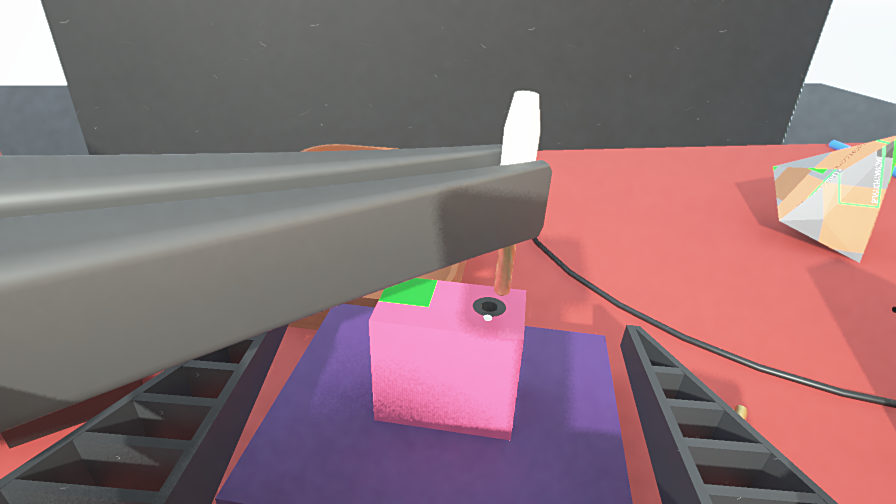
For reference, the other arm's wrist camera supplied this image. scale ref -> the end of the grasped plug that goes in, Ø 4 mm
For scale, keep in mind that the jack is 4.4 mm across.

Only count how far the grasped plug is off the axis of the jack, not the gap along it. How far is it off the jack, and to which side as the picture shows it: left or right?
3 mm to the right
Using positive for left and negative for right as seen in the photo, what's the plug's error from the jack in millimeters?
-3 mm
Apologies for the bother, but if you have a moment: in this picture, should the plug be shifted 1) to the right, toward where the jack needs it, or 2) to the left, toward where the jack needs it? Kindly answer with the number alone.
2
